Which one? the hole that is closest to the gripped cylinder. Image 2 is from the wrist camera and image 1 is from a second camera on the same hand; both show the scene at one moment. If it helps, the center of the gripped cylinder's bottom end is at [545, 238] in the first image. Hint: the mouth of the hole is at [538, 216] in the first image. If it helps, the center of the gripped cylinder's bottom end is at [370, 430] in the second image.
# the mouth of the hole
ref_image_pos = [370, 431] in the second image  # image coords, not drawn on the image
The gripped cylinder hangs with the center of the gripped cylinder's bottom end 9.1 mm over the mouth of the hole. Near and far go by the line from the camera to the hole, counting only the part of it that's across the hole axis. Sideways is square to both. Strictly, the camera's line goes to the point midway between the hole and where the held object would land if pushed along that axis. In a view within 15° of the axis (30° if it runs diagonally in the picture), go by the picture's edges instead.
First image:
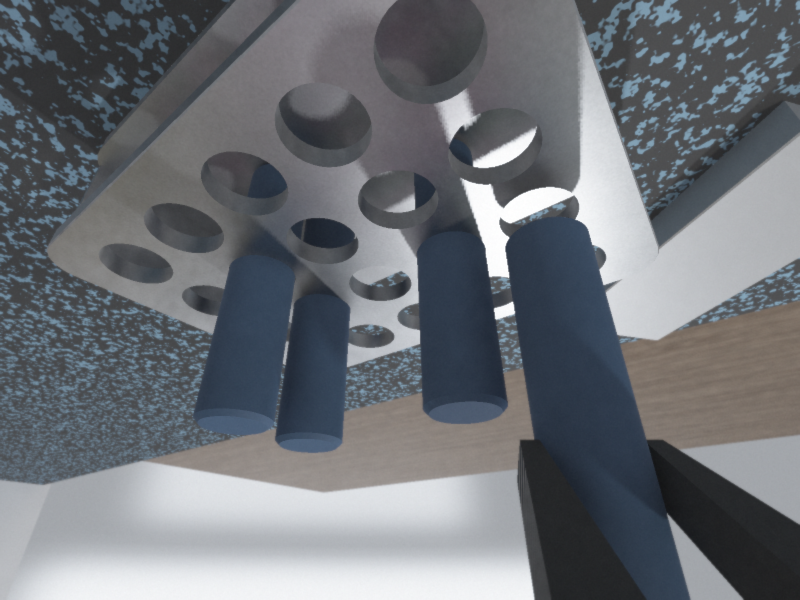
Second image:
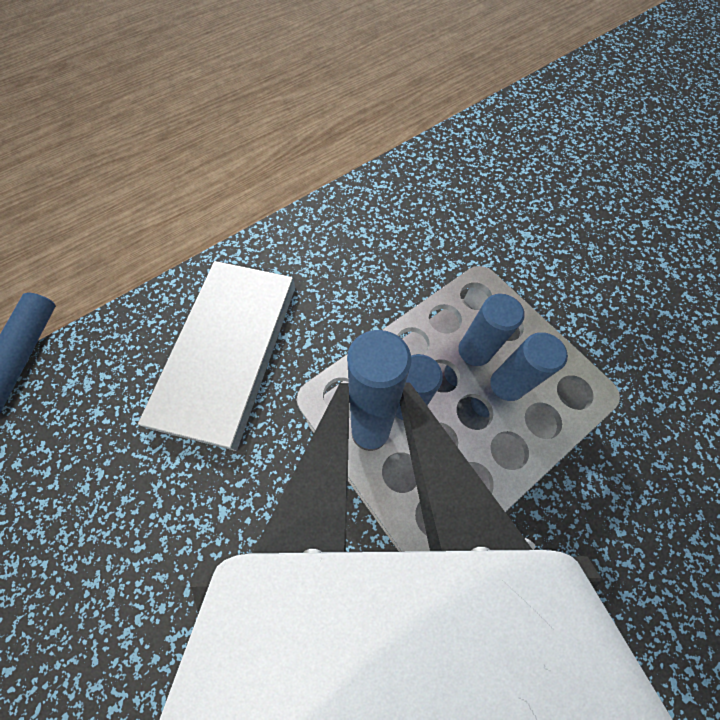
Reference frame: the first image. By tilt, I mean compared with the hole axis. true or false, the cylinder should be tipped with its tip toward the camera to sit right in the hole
false
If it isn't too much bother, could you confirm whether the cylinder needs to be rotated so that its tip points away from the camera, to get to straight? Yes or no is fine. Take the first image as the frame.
Yes
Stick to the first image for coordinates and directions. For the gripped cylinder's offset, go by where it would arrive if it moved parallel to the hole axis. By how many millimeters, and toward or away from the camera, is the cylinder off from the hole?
1 mm toward the camera.
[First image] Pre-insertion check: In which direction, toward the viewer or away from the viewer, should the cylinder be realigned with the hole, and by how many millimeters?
Away from the viewer, 1 mm
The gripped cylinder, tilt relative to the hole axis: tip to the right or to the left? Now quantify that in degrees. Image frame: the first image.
right, 1°
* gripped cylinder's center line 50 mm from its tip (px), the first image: [583, 421]
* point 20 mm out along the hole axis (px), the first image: [551, 272]
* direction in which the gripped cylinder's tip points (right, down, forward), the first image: [0.00, -0.88, 0.48]
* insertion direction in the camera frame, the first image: [0.00, -0.85, 0.53]
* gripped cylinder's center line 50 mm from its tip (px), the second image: [374, 401]
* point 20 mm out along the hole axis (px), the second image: [371, 424]
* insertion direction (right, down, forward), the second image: [0.00, 0.39, 0.92]
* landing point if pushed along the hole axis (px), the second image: [370, 433]
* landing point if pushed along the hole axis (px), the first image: [539, 214]
